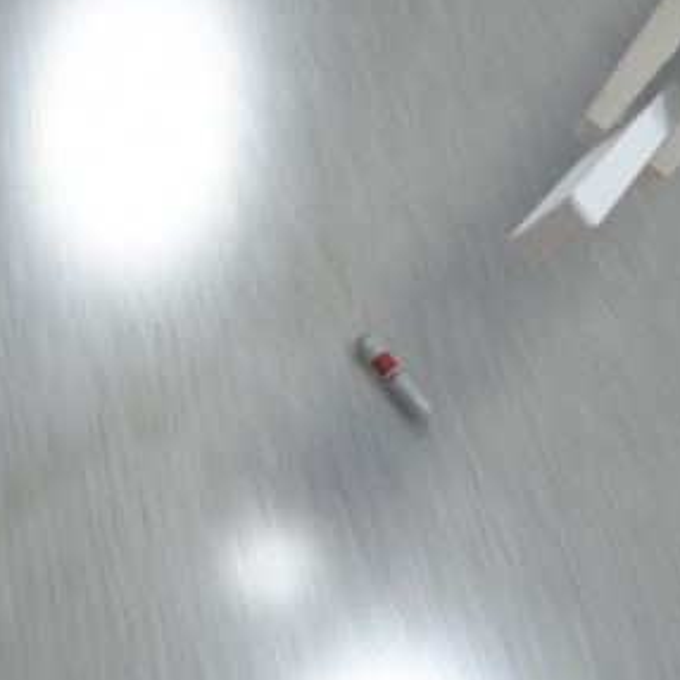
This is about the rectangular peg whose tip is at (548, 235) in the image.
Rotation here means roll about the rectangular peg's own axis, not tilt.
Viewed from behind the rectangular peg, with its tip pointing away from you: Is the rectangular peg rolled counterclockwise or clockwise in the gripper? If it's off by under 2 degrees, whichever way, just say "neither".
counterclockwise
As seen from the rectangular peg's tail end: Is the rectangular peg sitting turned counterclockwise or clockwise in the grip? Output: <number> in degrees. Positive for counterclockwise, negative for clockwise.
15
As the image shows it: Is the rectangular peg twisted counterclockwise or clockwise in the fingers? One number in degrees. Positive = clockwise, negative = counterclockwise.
15
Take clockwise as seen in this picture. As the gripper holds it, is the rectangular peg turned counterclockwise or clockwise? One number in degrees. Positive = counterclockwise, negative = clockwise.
-15
